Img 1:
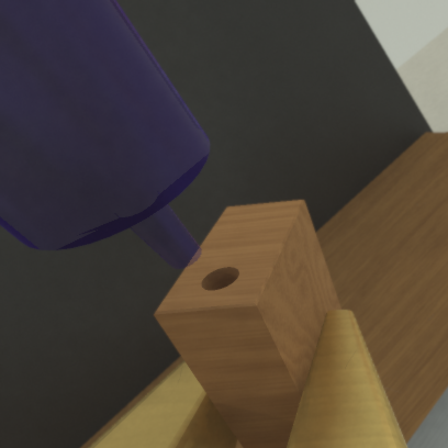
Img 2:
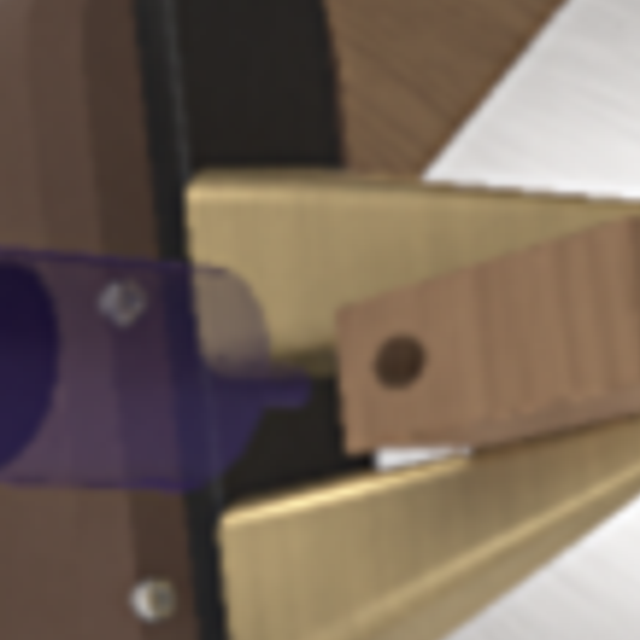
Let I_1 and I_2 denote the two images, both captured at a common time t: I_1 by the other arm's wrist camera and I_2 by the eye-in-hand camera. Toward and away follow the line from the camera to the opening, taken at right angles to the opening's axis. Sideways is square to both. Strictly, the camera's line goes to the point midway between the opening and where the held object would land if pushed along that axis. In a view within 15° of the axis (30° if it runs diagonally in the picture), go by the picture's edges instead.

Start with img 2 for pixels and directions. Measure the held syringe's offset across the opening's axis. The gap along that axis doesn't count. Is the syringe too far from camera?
Yes
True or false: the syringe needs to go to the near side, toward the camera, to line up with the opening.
True
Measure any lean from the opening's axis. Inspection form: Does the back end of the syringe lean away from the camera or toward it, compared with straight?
The back end leans 11° away from the camera.
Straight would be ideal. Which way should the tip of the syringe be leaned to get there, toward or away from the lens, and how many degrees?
Away from the lens, 11°
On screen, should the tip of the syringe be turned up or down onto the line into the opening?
up
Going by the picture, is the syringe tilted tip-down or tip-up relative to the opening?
tip-down
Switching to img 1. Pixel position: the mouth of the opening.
(220, 278)
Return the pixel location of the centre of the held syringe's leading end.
(186, 257)
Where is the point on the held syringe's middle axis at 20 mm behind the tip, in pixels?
(52, 108)
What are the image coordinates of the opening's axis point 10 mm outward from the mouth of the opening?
(188, 217)
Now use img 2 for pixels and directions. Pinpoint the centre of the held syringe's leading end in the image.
(294, 387)
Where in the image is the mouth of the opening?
(399, 362)
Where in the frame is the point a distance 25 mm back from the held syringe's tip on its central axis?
(65, 372)
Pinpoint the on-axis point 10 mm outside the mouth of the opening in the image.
(329, 361)
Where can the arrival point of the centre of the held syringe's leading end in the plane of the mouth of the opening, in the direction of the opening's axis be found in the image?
(347, 387)
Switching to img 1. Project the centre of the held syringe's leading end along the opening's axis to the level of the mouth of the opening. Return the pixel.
(212, 304)
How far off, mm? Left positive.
2.3 mm
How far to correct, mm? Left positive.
-2.3 mm
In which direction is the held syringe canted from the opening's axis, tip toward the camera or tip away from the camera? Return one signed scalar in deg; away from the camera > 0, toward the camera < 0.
5
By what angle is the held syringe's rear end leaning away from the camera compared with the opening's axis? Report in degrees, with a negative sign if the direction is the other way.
-5
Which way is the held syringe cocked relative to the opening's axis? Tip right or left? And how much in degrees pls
Right, 10°
